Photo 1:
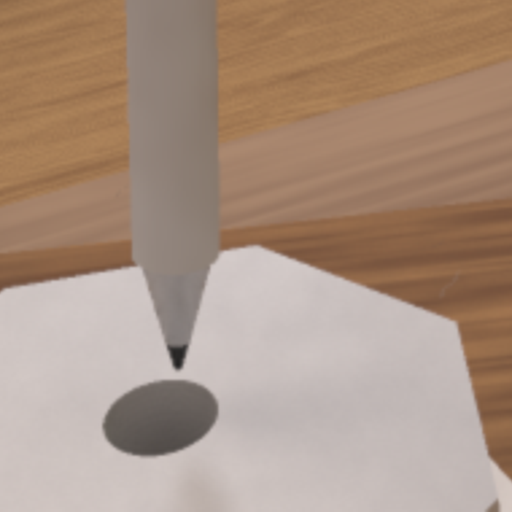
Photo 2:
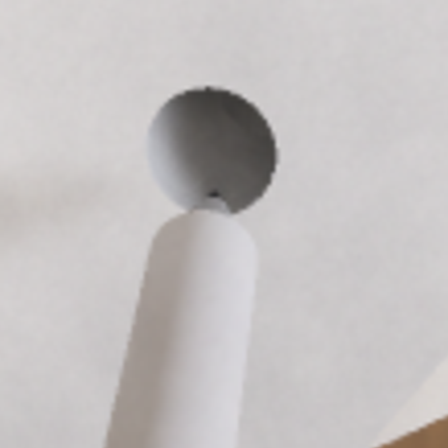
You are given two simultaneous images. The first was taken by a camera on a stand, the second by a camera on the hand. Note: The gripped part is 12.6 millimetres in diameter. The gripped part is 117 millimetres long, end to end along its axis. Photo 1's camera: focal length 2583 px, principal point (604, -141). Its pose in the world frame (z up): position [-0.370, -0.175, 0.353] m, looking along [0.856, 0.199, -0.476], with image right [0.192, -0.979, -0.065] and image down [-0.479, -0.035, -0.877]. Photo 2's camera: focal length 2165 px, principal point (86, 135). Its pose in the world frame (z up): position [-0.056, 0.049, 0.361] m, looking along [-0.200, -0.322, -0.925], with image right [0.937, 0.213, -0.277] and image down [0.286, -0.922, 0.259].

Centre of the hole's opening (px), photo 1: (160, 417)
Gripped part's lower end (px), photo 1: (178, 368)
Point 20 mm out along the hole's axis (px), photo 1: (140, 309)
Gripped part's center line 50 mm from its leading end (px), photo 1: (172, 56)
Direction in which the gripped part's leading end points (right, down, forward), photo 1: [-0.04, 0.94, 0.33]
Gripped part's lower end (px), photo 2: (214, 195)
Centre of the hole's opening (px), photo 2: (210, 152)
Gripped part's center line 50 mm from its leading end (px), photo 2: (180, 388)
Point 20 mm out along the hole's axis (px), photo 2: (172, 197)
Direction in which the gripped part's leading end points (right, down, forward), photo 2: [0.12, -0.37, 0.92]
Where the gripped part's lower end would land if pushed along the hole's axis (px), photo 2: (227, 179)
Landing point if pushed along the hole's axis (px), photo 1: (185, 405)
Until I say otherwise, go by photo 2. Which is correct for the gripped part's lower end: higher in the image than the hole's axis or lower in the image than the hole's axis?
Lower
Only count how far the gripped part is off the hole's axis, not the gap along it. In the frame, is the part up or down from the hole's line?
It's down from the line in the frame.
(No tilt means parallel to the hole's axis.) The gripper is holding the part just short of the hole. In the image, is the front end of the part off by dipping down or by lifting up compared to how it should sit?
up
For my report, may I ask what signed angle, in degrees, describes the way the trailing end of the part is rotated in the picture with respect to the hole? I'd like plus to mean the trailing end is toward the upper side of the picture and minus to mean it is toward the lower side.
-6.2°
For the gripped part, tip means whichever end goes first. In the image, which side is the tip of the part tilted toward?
Left
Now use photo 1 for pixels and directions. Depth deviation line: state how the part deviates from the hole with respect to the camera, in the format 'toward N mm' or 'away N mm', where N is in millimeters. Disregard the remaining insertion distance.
away 1.3 mm
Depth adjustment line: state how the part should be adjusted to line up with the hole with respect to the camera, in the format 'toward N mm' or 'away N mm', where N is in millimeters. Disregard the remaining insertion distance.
toward 1.3 mm
